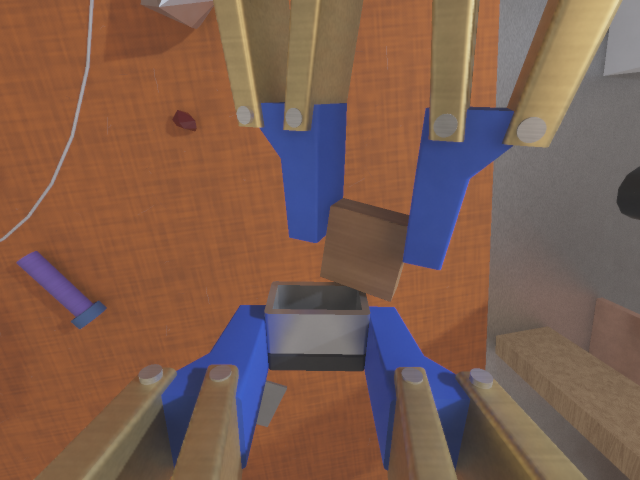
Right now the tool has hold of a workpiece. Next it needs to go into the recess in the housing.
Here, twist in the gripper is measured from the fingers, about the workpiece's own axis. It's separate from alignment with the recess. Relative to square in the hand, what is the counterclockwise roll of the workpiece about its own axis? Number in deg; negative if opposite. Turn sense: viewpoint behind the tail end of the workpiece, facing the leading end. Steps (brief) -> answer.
Across its leading end, its midline runs from x=325, y=270 to x=394, y=294
Square in the fingers, that would run from x=326, y=270 to x=394, y=294
So it's rolled about 0°
Answer: 0

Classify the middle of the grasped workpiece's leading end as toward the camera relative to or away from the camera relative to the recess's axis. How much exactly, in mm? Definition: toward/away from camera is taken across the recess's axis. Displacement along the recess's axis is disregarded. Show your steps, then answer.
Leading end at x=358, y=281, recess at x=317, y=296
Gap along the axis ≈ 1.6 mm
Pushed straight in, it lands at x=358, y=285
Its miss has a component of 13.4 px away from the camera
Scale that way ≈ 1.75 px/mm
Offset = 13.4 / 1.75 = 7.7 mm
Answer: 7.7 mm away

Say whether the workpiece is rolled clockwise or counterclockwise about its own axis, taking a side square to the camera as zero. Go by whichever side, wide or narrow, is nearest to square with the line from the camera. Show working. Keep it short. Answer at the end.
Across its leading end, its midline runs from x=325, y=270 to x=394, y=294
Square to the camera, that would run from x=323, y=273 to x=395, y=290
So it's rolled about 12° clockwise
Answer: Clockwise

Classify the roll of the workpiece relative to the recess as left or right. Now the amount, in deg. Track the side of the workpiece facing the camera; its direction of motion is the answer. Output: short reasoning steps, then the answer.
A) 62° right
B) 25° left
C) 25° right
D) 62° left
Across its leading end, its midline runs from x=325, y=270 to x=394, y=294
Matched to the recess, that would run from x=322, y=277 to x=394, y=285
So it's rolled about 25° left
Answer: B

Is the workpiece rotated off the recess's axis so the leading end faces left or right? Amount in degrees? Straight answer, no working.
6° left

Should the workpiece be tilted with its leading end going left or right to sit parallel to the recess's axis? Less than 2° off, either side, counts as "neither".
Right
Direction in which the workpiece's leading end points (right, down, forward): [-0.13, 0.89, 0.43]
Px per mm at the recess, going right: 3.1
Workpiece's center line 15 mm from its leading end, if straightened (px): x=362, y=241
